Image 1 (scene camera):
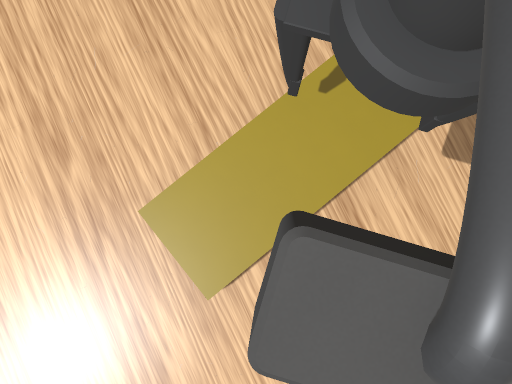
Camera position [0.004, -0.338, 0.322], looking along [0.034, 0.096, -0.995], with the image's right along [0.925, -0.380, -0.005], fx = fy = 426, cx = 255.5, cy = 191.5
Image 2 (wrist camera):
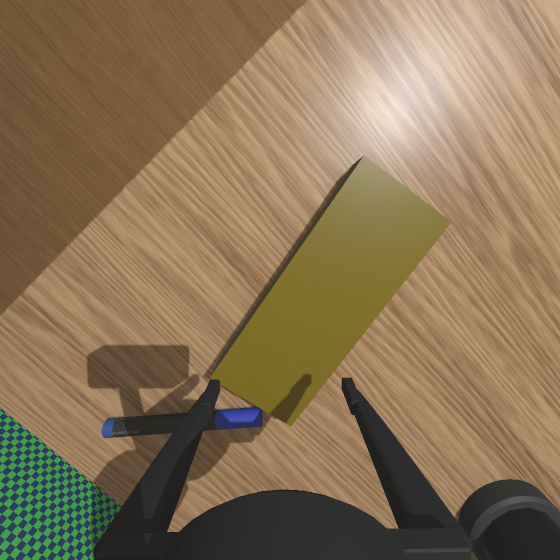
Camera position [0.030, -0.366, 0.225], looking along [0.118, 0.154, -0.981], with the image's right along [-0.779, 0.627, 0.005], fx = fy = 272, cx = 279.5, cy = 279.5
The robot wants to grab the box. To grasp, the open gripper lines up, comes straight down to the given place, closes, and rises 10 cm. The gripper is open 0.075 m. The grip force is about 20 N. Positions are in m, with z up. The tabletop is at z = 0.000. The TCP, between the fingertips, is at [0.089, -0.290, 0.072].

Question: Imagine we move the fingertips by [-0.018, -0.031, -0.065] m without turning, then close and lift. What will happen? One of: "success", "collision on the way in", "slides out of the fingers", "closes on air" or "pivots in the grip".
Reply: collision on the way in

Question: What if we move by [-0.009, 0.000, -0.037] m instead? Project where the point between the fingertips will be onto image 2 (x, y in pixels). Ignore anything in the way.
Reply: [289, 349]

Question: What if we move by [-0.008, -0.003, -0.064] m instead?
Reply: [284, 332]

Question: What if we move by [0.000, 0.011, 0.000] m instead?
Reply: [291, 396]

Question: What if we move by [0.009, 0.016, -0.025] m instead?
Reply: [284, 386]
